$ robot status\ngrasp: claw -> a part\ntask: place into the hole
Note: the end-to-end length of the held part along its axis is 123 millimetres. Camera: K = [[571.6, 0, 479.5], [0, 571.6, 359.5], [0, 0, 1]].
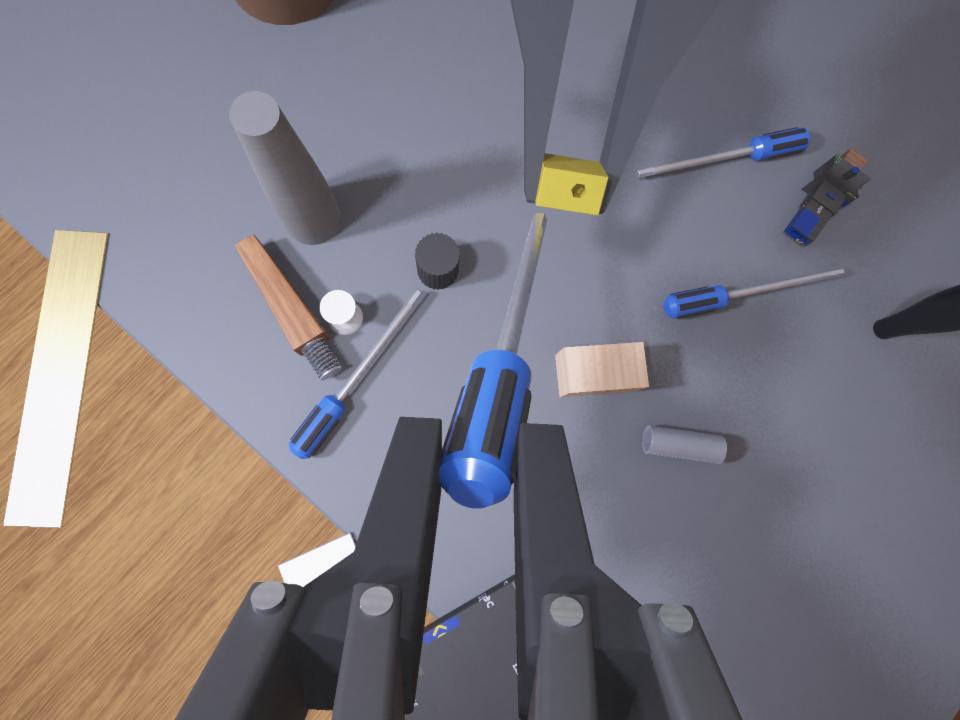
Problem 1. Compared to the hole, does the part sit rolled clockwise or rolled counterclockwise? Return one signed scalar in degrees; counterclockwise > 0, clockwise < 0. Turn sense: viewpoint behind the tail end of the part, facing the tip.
6
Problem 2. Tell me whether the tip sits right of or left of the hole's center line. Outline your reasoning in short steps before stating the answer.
Tip at (539,218), hole at (578,190)
Gap along the axis ≈ 2.3 mm
Pushed straight in, it lands at (539,216)
Its miss has a component of 44.5 px left
Scale that way ≈ 2.82 px/mm
Offset = 44.5 / 2.82 = 15.8 mm
Final answer: Left
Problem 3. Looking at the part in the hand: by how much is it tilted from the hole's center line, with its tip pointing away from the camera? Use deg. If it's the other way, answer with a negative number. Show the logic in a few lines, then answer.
Tip at (539,218)
50 mm back along its center line: (520,294)
If it were straight, that would be at (549,275)
The difference has a component of 11.6 px away from the camera
At about 3.1 px/mm, that's 11.6 / 3.1 = 3.7 mm
Its tail end leans asin(3.7 / 50) = 4° that way, so its tip points towards the camera
Final answer: -4
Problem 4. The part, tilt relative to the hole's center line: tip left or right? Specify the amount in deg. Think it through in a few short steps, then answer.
Tip at (539,218)
50 mm back along its center line: (520,294)
If it were straight, that would be at (549,275)
The difference has a component of 32.8 px left
At about 3.42 px/mm, that's 32.8 / 3.42 = 9.6 mm
Its tail end leans asin(9.6 / 50) = 11° that way, so its tip points right
Final answer: 11° right
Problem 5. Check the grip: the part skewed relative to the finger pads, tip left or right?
Right
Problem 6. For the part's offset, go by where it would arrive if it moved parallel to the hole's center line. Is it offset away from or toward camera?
Away
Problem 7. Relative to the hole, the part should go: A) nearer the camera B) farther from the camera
A
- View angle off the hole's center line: 18°
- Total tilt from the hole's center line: 12°
